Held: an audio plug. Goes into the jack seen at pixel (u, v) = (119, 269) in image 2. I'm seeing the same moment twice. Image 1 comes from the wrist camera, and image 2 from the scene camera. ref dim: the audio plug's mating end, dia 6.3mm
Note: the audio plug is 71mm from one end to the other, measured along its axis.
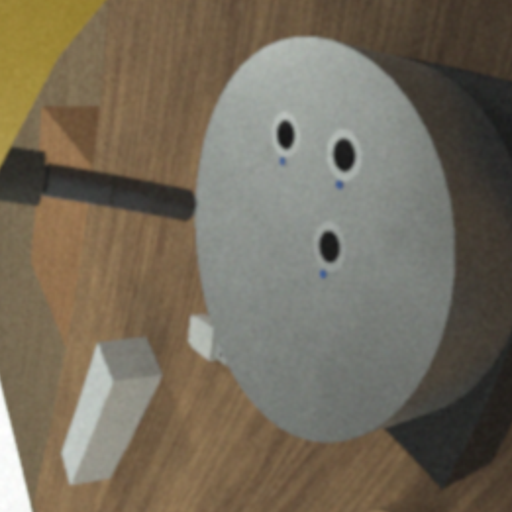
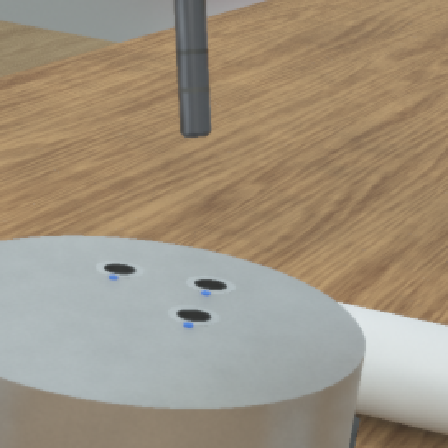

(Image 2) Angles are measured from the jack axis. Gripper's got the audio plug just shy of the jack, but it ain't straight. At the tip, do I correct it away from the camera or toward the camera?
Away
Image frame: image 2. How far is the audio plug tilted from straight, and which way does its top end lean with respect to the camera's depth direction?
11.3 degrees, top end away from the camera
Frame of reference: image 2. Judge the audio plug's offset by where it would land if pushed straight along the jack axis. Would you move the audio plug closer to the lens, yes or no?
No
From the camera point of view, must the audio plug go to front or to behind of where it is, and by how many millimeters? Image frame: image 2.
To behind, 14.7 mm
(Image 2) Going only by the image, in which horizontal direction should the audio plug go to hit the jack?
Leftward
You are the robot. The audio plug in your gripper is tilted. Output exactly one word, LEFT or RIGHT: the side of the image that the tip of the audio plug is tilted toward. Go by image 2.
RIGHT
